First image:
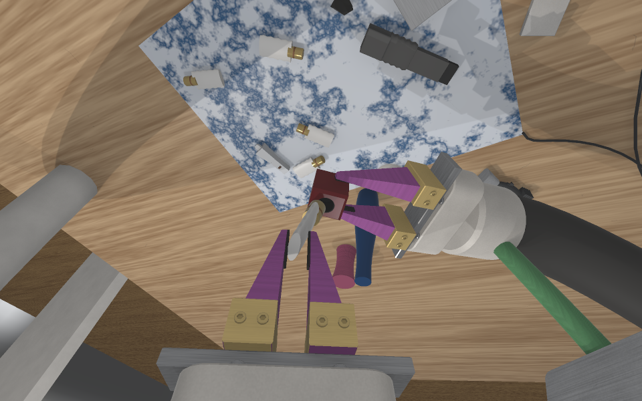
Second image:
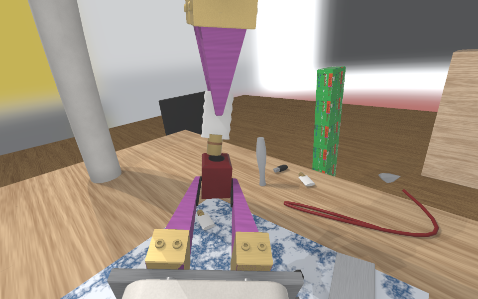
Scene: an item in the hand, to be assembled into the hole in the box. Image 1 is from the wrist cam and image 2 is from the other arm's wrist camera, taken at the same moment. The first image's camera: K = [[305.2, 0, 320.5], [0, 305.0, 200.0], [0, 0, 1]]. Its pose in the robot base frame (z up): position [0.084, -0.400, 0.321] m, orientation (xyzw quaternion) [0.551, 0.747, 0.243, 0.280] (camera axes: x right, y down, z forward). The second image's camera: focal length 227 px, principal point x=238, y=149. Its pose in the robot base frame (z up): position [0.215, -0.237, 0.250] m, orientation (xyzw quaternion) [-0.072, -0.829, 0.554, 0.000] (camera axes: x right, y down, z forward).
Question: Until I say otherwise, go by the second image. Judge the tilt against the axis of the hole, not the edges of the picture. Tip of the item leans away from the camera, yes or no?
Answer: No
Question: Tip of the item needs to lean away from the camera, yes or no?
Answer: Yes
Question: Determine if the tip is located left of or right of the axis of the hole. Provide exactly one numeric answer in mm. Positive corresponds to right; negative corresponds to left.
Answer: -2
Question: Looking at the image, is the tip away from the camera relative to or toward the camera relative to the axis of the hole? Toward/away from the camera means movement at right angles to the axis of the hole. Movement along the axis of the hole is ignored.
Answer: away
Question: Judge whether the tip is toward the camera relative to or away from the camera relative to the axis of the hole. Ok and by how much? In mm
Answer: 4 mm away
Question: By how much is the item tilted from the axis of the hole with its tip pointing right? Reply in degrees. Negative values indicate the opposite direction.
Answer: -3
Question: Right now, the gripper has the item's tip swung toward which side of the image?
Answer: Left
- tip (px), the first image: x=317, y=206
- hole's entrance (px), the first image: x=325, y=205
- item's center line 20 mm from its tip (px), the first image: x=308, y=223
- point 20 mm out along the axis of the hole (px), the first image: x=322, y=225
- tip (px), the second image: x=213, y=154
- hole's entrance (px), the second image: x=216, y=158
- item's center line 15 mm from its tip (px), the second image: x=215, y=133
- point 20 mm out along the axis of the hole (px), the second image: x=217, y=131
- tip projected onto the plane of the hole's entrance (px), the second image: x=213, y=155
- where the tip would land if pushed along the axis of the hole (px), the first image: x=317, y=205
